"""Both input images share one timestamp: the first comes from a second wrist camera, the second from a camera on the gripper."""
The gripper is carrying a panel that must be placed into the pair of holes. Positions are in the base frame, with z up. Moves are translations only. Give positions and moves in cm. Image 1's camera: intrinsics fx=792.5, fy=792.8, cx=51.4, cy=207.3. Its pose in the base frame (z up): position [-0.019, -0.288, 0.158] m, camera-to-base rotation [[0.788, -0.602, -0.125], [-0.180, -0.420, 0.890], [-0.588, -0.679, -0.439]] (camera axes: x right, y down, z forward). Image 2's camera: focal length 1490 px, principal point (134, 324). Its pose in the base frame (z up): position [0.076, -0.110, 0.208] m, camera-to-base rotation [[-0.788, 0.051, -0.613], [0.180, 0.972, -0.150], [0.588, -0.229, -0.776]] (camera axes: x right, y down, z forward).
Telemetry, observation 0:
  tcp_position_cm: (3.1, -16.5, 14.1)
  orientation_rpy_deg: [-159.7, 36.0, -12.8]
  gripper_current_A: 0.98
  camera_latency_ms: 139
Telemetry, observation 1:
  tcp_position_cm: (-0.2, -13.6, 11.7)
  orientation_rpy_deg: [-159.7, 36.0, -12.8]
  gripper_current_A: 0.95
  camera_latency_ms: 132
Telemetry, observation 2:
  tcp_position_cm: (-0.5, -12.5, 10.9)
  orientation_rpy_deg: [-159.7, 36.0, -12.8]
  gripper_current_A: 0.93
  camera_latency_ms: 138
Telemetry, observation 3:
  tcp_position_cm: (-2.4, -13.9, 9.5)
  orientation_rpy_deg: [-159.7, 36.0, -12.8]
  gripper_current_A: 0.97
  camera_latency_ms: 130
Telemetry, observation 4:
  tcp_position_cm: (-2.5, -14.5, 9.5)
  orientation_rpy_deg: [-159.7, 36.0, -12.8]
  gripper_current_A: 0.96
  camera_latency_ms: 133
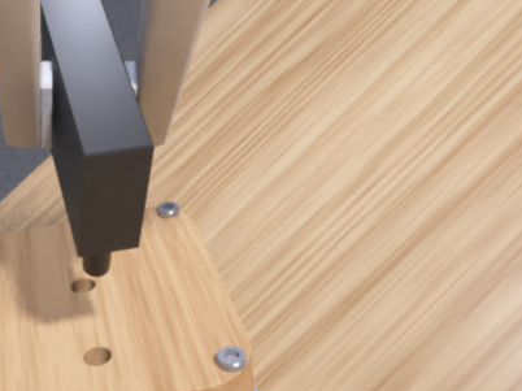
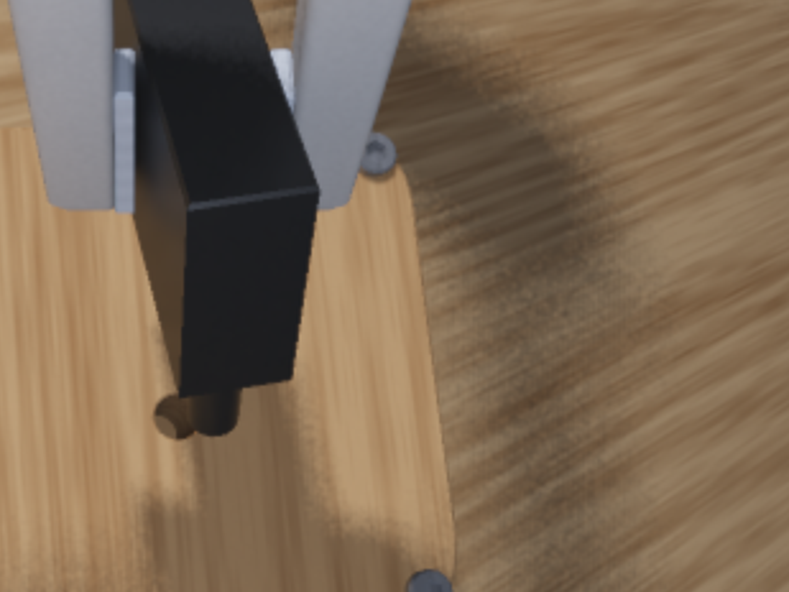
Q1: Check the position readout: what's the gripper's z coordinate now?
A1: 9.5 cm
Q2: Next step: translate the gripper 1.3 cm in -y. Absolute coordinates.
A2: (-2.5, -15.8, 9.5)
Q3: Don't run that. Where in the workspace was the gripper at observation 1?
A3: (-0.2, -13.6, 11.7)
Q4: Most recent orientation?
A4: [-159.7, 36.0, -12.8]
